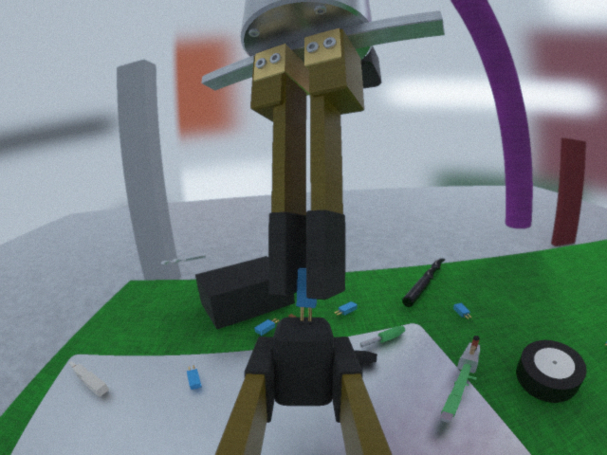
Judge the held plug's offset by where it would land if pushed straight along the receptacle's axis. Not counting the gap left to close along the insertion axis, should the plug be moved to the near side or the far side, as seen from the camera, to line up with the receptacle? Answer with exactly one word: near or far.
near
